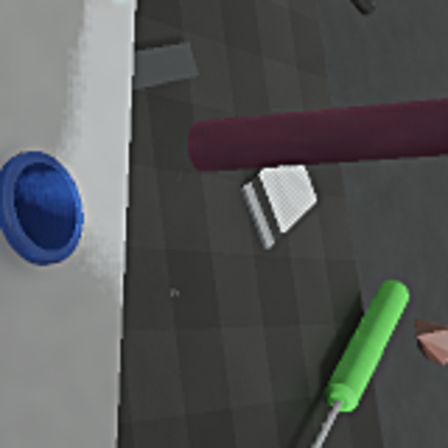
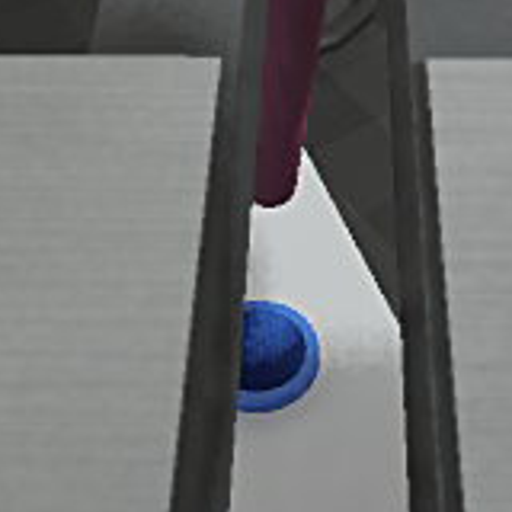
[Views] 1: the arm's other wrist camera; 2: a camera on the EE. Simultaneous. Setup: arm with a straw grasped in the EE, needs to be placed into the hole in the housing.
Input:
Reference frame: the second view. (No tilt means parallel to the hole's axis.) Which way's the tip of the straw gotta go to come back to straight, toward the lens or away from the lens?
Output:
Toward
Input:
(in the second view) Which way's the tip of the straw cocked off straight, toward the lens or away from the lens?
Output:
Away
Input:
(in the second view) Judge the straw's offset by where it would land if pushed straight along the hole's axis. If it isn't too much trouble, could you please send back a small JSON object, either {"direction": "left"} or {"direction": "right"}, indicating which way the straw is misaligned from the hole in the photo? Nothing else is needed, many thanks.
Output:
{"direction": "right"}
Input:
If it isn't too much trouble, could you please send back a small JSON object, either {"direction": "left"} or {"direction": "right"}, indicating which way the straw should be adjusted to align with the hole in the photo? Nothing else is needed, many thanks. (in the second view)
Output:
{"direction": "left"}
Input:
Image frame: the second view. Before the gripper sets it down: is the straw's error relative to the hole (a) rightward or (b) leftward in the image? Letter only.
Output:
a
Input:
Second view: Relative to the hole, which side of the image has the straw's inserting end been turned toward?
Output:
Left
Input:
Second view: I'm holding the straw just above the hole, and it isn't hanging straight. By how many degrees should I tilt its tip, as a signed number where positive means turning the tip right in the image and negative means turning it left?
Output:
5°
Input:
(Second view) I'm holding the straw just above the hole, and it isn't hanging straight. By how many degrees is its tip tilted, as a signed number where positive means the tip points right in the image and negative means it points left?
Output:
-5°
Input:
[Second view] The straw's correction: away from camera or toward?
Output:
Toward the camera.
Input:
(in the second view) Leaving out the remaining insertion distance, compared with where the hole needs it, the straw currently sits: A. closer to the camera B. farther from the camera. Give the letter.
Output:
B
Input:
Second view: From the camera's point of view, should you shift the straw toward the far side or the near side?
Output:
The near side
